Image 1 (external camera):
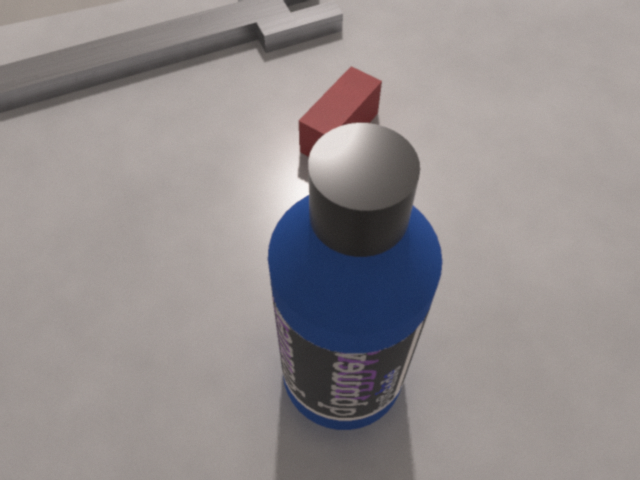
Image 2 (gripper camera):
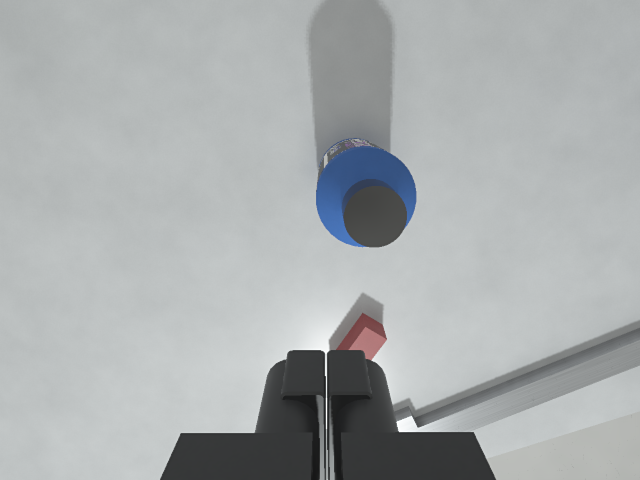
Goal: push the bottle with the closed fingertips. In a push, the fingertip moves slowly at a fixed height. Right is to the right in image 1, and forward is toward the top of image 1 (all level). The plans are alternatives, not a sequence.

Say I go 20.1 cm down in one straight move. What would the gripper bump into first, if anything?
The bottle

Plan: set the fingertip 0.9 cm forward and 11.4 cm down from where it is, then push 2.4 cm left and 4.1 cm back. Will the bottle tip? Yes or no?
Yes

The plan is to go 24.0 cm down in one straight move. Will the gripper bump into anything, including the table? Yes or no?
Yes
